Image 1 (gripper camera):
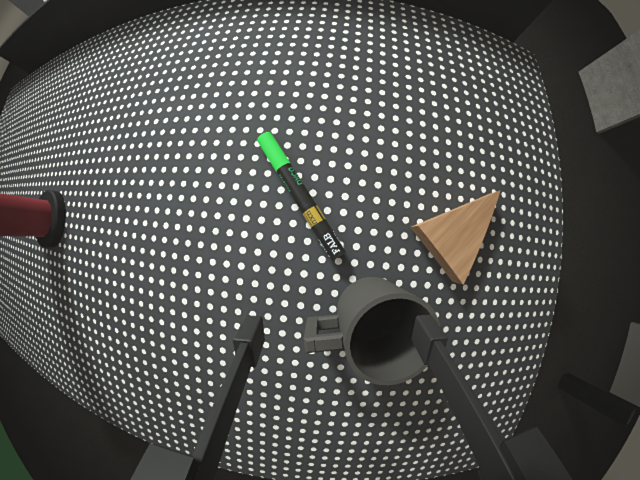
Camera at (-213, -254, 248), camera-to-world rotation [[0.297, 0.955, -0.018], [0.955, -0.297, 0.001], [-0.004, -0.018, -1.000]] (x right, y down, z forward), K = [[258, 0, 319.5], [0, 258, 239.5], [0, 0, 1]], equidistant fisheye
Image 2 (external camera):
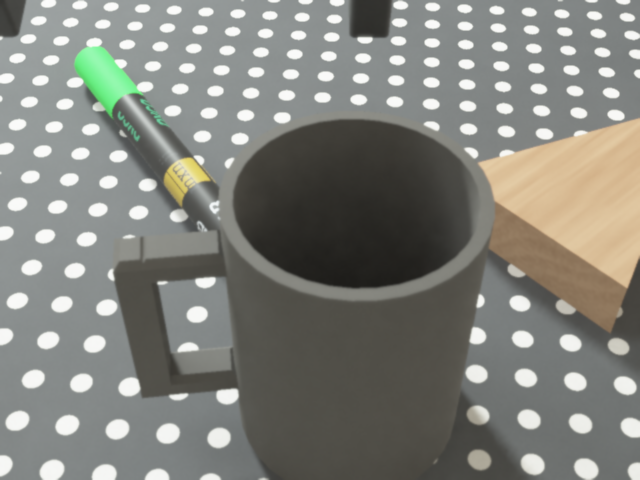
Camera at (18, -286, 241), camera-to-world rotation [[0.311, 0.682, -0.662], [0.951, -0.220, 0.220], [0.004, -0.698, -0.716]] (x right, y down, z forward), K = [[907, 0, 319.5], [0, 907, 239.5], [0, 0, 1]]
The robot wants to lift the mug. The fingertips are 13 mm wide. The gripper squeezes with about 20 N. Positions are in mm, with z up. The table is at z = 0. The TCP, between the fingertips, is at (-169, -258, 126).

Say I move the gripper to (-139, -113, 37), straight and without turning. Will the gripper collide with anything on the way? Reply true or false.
true
